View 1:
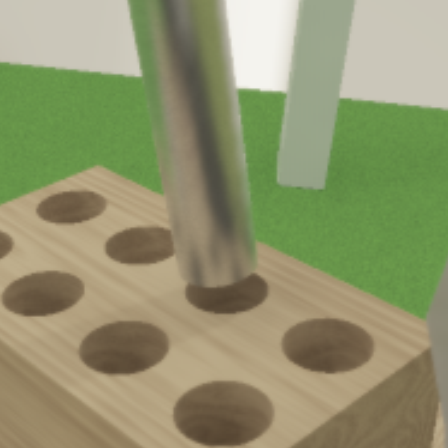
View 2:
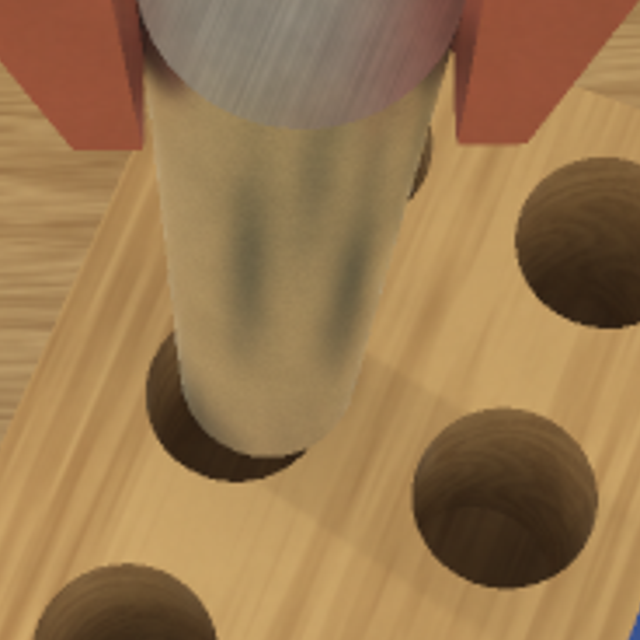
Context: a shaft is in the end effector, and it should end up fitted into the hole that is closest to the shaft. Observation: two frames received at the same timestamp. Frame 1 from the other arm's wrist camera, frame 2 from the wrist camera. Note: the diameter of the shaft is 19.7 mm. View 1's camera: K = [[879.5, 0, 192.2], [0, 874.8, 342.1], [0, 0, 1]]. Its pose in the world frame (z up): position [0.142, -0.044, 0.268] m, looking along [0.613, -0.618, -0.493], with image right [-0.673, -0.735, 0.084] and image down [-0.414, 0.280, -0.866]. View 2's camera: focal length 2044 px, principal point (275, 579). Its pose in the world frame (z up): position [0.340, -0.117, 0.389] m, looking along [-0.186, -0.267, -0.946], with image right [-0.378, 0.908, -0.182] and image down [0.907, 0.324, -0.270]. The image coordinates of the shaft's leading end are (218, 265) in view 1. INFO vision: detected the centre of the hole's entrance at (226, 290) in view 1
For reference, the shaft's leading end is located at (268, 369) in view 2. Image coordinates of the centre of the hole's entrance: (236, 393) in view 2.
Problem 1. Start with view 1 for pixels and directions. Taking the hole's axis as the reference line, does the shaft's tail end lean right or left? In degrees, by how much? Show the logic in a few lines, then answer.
Leading end at (218, 265)
50 mm back along its center line: (186, 64)
If it were straight, that would be at (210, 62)
The difference has a component of 24.2 px left
At about 4.76 px/mm, that's 24.2 / 4.76 = 5.1 mm
Its tail end leans asin(5.1 / 50) = 6° that way, so its leading end points right
Answer: 6° left
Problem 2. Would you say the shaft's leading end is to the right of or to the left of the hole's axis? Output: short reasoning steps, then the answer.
Leading end at (218, 265), hole at (226, 290)
Gap along the axis ≈ 9.6 mm
Pushed straight in, it lands at (219, 297)
Its miss has a component of 7.6 px left
Scale that way ≈ 3.98 px/mm
Offset = 7.6 / 3.98 = 1.9 mm
Answer: left
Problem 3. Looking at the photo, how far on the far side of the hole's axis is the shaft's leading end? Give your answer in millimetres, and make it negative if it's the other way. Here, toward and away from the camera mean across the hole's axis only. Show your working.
View 1: leading end at (218, 265), hole at (226, 290)
View 2: leading end at (268, 369), hole at (236, 393)
Let g be the gap along the axis, d the offset away from view 1's camera, and s the offset to the right in view 1
s ≈ -1.9 mm
In view 1 it looks 6.2 mm out along the axis: 0.84 g + 0.55 d = 6.2
In view 2 it looks 3.8 mm across the axis (right is positive): -0.95 d - 0.31 s = 3.8
Solving: g = 9.6 mm, d = -3.4 mm
Answer: -3.4
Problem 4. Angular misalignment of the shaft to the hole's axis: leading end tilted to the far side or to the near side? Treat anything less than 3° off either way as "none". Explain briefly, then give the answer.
Leading end at (218, 265)
50 mm back along its center line: (186, 64)
If it were straight, that would be at (210, 62)
The difference has a component of 0.4 px to the far side
At about 1.61 px/mm, that's 0.4 / 1.61 = 0.2 mm
Its tail end leans asin(0.2 / 50) = 0° that way
Answer: none
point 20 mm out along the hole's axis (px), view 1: (224, 220)
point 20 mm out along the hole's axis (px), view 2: (230, 337)
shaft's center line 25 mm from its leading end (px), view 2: (272, 315)
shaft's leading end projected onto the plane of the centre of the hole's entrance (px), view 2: (269, 395)
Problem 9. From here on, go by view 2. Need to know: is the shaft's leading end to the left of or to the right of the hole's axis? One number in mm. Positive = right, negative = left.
+3.8
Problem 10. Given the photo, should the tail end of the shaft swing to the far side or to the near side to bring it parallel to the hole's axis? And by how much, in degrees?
6° to the far side
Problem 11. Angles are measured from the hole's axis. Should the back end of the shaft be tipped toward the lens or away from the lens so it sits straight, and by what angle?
Away from the lens, 6°
